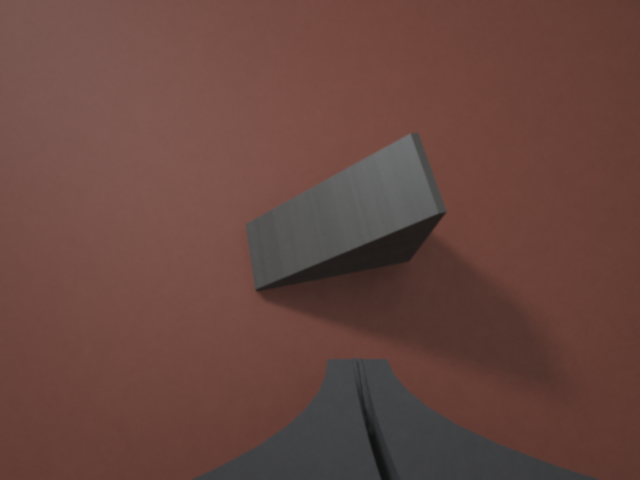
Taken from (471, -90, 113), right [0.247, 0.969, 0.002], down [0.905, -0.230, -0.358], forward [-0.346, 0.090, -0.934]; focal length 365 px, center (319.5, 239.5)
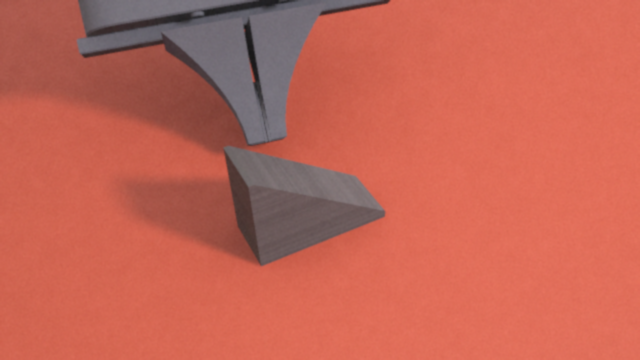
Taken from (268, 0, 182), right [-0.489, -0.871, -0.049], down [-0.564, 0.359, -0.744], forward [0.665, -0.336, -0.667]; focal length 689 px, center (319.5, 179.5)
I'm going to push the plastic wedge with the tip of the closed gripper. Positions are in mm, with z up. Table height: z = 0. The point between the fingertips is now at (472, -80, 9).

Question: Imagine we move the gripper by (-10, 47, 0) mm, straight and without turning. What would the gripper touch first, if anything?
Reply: Nothing
